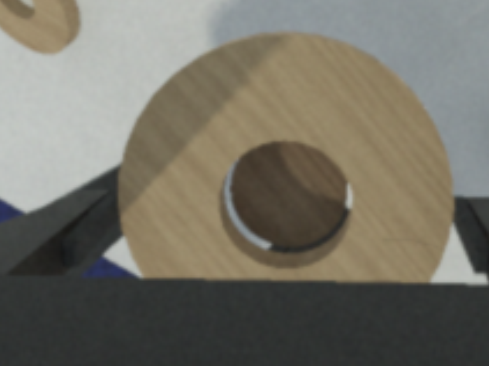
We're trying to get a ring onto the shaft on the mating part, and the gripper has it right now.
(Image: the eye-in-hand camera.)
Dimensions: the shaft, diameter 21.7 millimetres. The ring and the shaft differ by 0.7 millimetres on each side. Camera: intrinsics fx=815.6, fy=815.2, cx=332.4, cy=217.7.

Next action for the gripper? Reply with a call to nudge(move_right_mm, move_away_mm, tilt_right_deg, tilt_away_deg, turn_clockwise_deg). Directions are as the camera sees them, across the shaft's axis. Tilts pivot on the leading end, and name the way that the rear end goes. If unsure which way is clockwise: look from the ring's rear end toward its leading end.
nudge(-0.1, 0.1, 0, 0, 0)
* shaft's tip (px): (288, 191)
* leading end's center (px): (288, 193)
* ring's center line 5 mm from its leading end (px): (286, 201)
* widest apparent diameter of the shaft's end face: 118 px
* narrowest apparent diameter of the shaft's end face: 113 px
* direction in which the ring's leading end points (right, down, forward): [0.01, -0.31, 0.95]
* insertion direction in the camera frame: [0.01, -0.31, 0.95]
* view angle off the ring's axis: 17°
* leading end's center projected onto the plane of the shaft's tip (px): (289, 190)
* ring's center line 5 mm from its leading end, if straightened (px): (286, 201)
